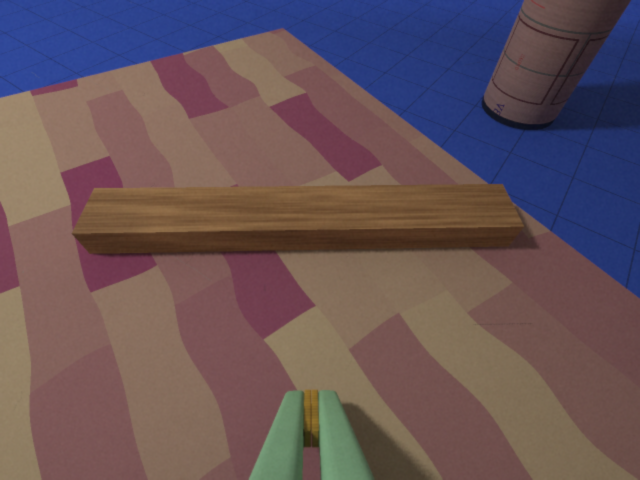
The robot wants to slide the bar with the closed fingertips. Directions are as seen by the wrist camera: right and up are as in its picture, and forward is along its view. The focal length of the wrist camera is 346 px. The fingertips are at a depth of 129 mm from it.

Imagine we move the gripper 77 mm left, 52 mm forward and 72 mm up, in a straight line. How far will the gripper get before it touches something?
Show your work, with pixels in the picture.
Path of the gripper's tip: (311, 396) to (167, 213)
Height above the table: 9 mm to 9 mm
After 92 mm, a finger hits the bar at (186, 238).
Answer: About 92 mm

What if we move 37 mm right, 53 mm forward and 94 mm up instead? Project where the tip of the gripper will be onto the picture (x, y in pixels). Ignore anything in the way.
(383, 172)

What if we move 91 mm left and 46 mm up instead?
(65, 273)
